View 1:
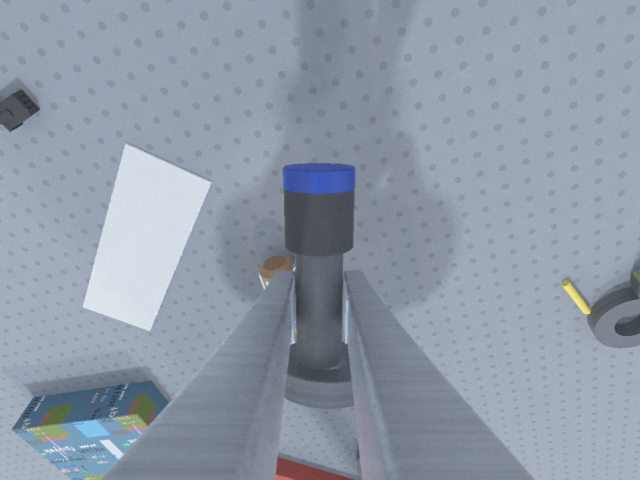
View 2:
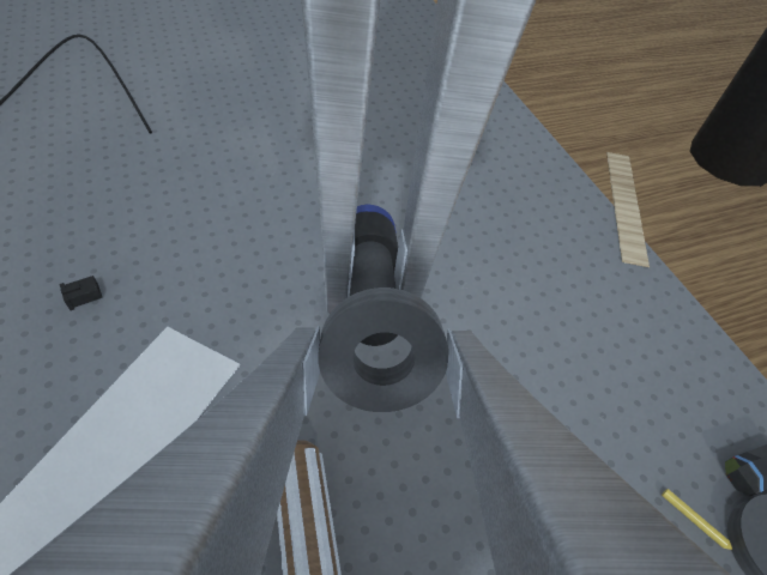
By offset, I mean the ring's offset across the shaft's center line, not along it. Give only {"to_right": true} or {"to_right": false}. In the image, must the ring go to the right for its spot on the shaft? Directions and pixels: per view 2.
{"to_right": false}
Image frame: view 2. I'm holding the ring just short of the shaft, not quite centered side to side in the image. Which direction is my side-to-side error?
Rightward.
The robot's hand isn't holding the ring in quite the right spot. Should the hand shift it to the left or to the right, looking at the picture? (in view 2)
It should shift it to the left.
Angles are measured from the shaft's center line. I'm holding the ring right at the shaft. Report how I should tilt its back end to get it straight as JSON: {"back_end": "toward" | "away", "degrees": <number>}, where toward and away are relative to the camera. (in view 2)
{"back_end": "away", "degrees": 7.7}
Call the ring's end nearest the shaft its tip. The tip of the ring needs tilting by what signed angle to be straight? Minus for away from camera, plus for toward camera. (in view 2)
+7.7°
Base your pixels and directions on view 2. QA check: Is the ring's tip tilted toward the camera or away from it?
The tip is tilted 7.7° away from the camera.
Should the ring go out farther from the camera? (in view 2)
No
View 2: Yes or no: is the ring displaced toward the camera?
No
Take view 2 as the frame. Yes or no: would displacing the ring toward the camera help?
Yes
